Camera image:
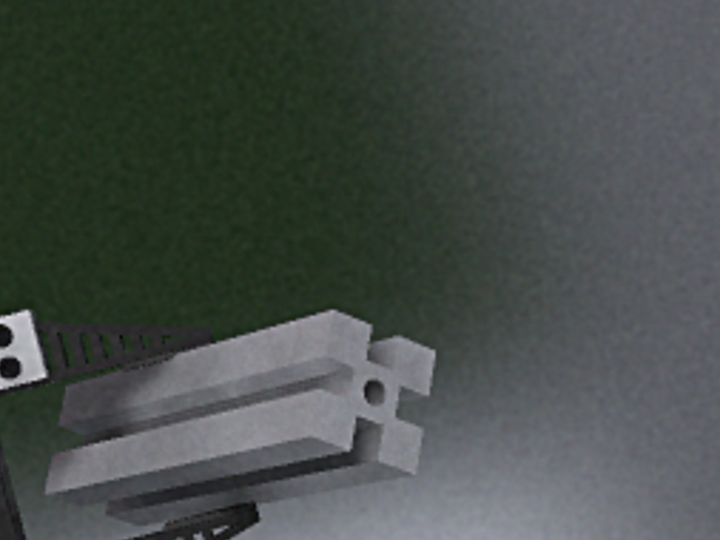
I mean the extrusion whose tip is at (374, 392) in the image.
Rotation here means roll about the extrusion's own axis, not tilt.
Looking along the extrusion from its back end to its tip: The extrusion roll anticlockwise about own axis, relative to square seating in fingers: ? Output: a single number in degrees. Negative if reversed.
+30
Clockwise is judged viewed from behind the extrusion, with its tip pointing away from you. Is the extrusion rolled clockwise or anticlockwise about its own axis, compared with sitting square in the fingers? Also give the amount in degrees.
30° anticlockwise
